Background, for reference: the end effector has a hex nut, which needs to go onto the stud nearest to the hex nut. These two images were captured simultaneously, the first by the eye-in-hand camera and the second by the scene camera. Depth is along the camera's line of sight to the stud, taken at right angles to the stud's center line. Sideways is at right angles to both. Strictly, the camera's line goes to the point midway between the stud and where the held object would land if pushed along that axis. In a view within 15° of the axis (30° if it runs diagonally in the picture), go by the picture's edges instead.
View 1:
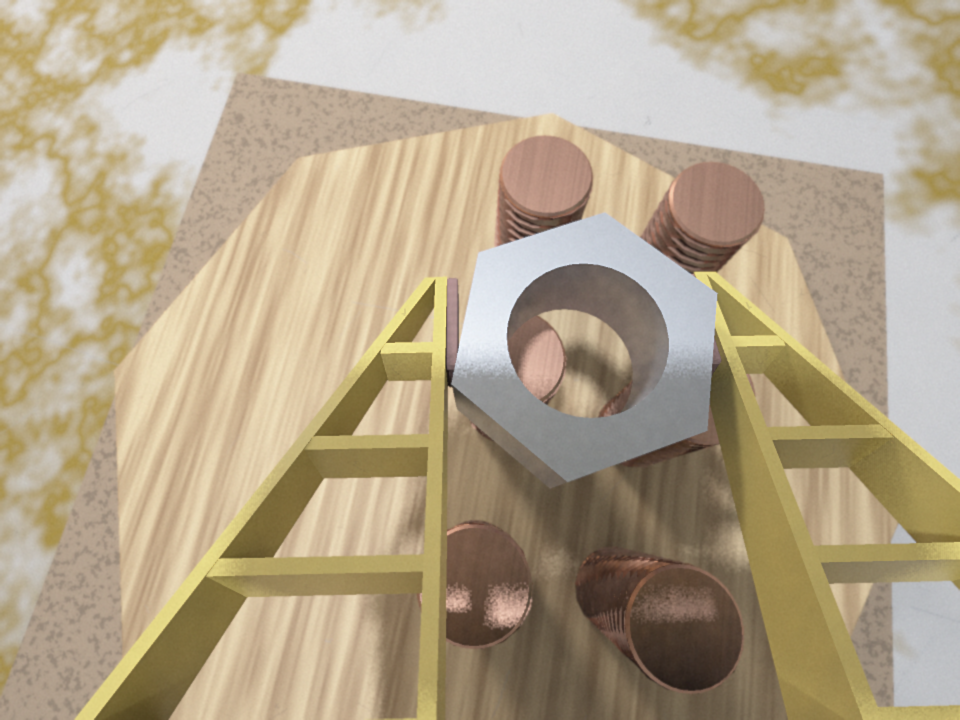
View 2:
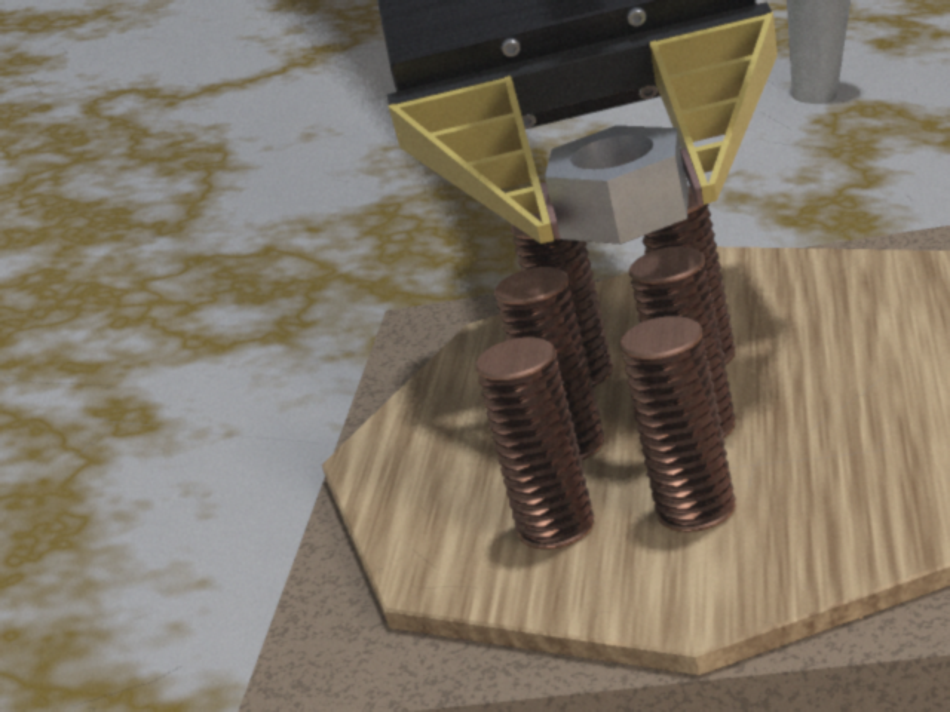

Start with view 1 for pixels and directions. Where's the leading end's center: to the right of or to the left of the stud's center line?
right

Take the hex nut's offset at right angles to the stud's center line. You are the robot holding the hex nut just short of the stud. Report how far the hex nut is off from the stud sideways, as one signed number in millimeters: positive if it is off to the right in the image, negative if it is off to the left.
+9 mm

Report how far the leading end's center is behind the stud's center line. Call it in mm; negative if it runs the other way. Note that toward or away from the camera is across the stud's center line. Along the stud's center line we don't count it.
-3

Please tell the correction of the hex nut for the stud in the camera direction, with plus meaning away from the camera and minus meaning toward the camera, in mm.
+3 mm
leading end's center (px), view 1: (567, 371)
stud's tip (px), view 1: (514, 357)
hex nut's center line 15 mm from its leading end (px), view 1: (584, 342)
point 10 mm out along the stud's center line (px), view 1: (518, 340)
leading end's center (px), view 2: (624, 214)
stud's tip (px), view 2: (666, 262)
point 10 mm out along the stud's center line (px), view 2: (659, 226)
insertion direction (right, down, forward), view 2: [0.22, 0.88, 0.43]
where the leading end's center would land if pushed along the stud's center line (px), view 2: (633, 259)
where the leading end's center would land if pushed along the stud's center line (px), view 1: (556, 388)
